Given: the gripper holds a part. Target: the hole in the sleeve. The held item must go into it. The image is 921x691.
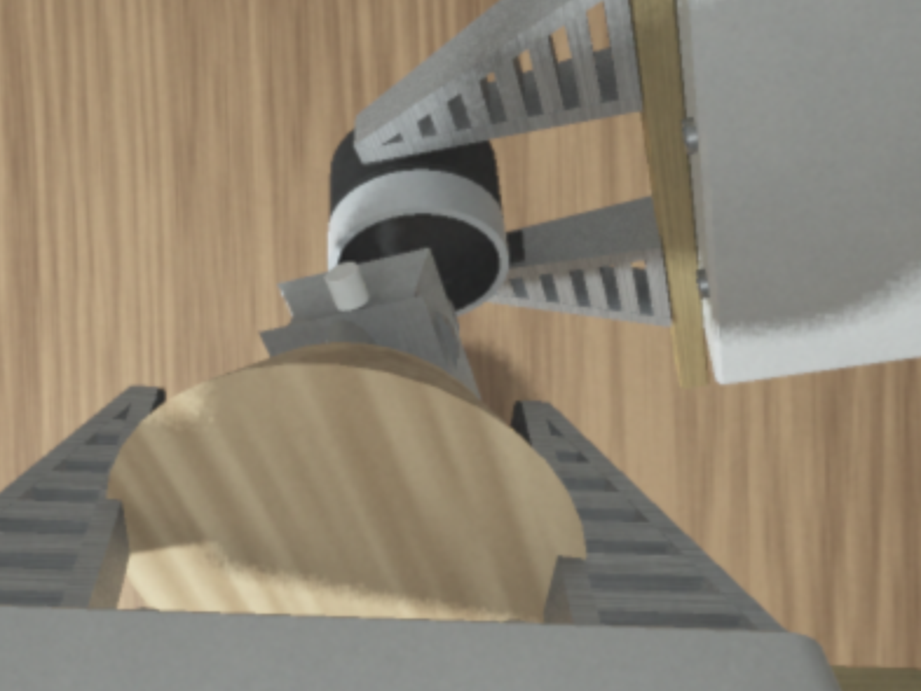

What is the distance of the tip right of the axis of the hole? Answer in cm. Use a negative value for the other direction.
-0.54
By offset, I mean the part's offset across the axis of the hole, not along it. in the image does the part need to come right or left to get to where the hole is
right
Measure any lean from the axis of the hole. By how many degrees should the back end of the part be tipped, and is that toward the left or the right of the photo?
6.7°, toward the right.
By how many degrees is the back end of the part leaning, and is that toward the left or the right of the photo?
6.7°, toward the left.
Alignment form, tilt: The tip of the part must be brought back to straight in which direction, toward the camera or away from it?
The tip must be brought back 19.5° toward the camera.
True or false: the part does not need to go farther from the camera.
True
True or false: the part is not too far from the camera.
False
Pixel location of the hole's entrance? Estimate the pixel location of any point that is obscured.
[417, 270]
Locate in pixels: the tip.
[386, 319]
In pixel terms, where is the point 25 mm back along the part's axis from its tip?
[367, 416]
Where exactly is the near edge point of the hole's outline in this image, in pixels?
[417, 213]
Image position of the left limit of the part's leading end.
[323, 318]
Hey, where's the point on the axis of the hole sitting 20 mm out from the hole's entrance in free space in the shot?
[423, 371]
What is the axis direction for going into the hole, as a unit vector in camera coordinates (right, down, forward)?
[0.00, -0.82, 0.57]
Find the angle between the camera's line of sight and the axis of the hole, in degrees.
50.3
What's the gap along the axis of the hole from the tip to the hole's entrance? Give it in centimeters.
0.66 cm
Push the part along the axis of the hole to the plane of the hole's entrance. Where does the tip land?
[386, 288]
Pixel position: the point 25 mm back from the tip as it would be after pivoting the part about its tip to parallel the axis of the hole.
[390, 453]
